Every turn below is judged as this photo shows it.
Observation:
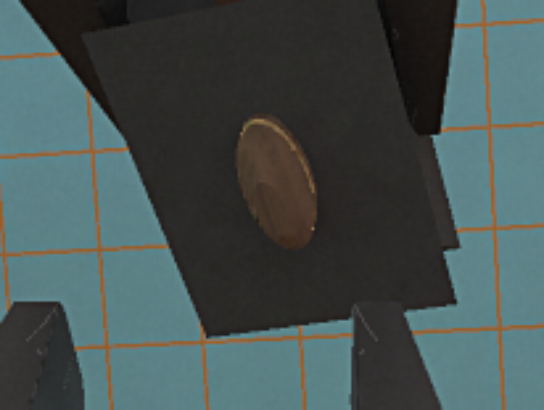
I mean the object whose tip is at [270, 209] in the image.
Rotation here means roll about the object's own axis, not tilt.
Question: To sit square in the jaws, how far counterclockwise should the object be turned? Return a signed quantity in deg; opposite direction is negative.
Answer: -7
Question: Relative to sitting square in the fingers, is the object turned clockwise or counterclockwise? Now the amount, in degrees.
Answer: counterclockwise, 7 deg
